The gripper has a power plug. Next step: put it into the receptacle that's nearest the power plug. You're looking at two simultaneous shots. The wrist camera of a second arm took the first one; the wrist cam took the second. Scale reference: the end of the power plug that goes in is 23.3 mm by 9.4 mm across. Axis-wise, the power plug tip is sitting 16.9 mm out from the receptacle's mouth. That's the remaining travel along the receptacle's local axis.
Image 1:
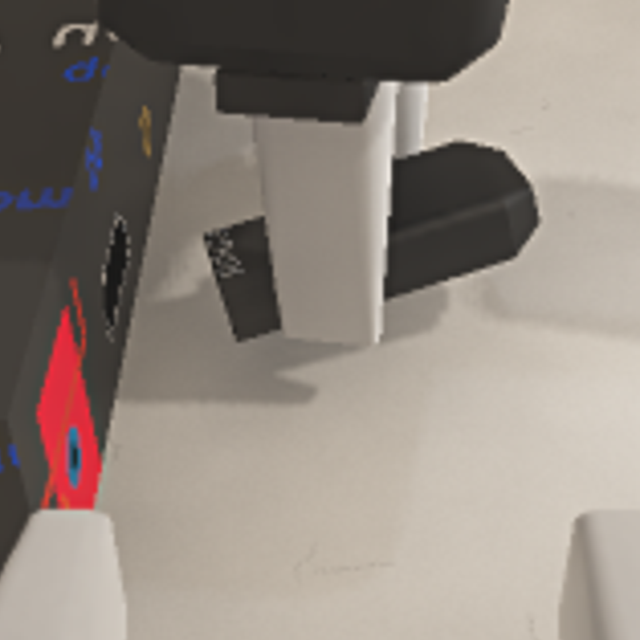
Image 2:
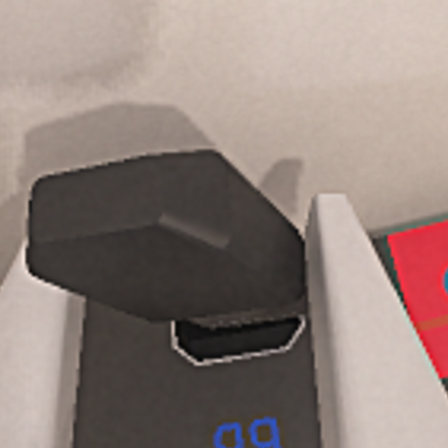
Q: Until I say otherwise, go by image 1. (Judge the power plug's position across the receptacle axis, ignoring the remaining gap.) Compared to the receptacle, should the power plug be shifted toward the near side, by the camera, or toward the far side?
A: Toward the far side, 4 mm.
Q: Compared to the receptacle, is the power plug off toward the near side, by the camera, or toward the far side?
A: Toward the near side, 4 mm.
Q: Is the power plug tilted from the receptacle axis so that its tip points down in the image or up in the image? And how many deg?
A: Down, 14°
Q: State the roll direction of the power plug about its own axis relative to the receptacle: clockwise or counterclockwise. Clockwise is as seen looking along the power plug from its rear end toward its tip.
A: Clockwise
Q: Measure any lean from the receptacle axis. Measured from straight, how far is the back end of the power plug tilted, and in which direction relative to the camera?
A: 8°, away from the camera
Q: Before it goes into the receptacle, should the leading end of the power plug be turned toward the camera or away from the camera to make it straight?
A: away
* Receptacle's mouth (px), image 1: (115, 269)
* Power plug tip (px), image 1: (217, 282)
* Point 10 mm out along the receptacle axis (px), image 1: (176, 265)
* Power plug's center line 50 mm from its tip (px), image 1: (513, 188)
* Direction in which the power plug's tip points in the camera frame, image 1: [-0.95, 0.29, -0.12]
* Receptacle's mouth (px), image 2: (238, 331)
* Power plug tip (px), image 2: (256, 295)
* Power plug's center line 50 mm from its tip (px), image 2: (98, 203)
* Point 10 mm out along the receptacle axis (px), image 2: (231, 314)
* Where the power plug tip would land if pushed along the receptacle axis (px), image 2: (264, 325)
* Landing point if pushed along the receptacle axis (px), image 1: (111, 289)
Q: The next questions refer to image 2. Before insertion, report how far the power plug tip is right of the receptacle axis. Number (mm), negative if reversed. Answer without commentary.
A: +5
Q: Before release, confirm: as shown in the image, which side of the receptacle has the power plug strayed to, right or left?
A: Right
